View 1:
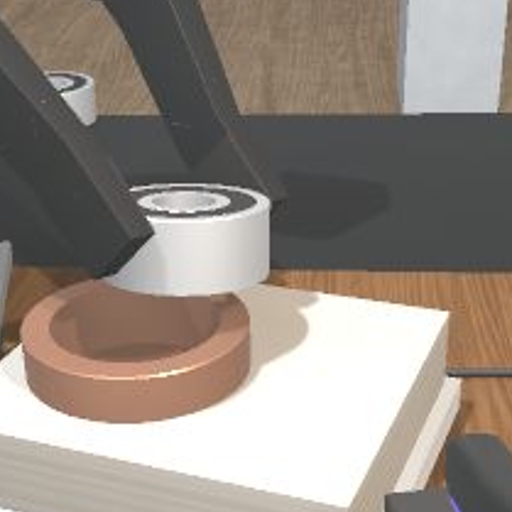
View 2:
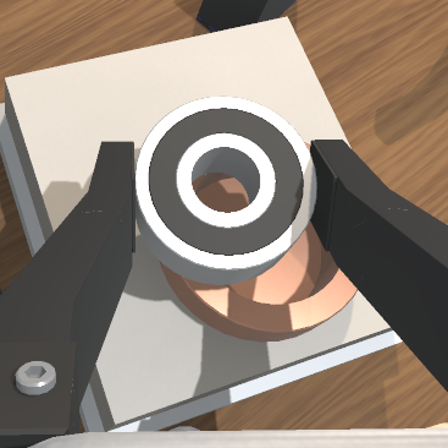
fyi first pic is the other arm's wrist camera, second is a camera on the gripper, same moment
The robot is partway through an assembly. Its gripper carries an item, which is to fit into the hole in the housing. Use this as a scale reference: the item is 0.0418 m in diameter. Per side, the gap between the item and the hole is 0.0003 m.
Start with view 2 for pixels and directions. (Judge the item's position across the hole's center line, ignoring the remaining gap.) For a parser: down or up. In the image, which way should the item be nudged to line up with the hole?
down
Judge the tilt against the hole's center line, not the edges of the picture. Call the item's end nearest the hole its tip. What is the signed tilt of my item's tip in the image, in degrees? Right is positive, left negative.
8°
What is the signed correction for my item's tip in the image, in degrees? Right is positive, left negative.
-8°
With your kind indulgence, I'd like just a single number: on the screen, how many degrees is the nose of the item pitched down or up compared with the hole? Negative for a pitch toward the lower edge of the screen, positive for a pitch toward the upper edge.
+5°
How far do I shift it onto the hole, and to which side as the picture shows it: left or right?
15.9 mm to the right
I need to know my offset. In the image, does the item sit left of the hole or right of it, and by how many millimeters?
Left of it, 15.9 mm
